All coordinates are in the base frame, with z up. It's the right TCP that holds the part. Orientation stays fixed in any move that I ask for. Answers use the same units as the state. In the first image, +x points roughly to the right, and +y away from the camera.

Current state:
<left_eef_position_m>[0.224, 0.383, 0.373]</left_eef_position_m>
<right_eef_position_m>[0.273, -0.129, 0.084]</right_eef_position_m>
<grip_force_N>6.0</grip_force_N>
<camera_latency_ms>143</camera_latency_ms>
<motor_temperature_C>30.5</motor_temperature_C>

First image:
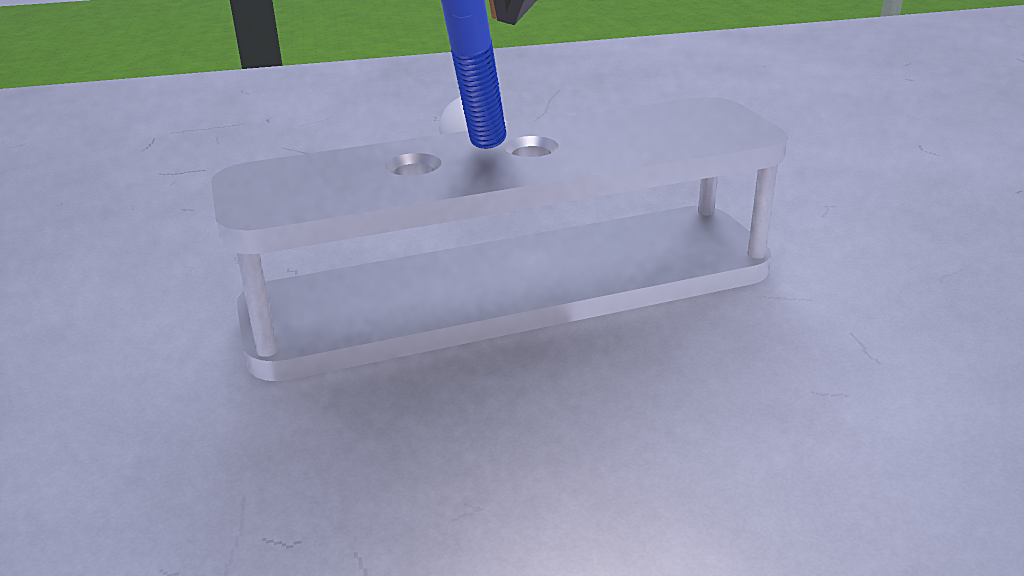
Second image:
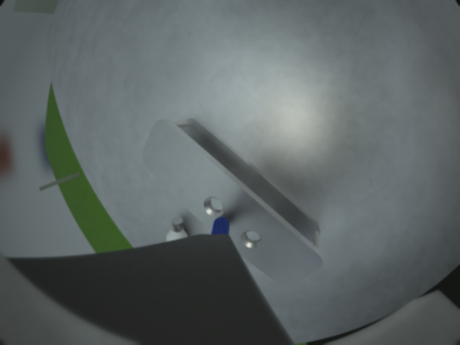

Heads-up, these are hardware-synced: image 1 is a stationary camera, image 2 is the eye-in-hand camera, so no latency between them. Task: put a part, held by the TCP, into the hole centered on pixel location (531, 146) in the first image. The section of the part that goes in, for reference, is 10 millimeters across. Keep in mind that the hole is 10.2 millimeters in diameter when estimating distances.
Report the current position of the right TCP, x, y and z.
[0.273, -0.129, 0.084]
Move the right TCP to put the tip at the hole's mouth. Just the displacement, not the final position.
[0.011, -0.002, -0.003]
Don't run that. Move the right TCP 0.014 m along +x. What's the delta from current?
[0.014, 0.000, 0.000]
